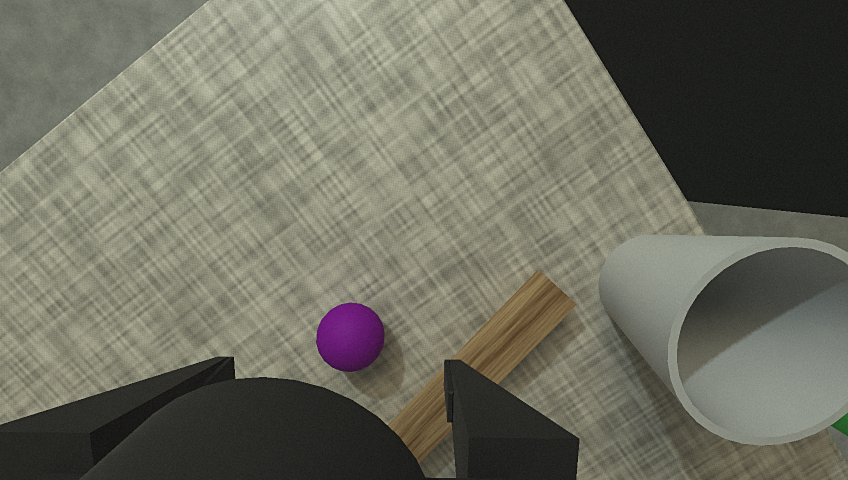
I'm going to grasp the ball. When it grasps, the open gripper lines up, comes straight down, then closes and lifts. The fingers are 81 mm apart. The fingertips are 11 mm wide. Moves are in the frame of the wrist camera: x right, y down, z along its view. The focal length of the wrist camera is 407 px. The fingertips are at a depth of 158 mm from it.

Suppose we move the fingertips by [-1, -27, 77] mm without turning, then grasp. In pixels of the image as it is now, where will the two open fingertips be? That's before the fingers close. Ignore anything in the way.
[296, 280] and [436, 281]

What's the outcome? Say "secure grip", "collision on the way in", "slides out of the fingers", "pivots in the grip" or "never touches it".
never touches it

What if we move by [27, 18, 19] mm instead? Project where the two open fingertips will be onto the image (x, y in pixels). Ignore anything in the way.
[317, 397] and [504, 399]

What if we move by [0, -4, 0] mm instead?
[235, 358] and [443, 361]

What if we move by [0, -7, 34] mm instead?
[269, 330] and [440, 332]

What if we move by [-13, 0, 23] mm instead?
[230, 352] and [412, 355]

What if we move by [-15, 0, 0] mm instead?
[195, 369] and [404, 372]

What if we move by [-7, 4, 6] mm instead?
[223, 374] and [424, 376]
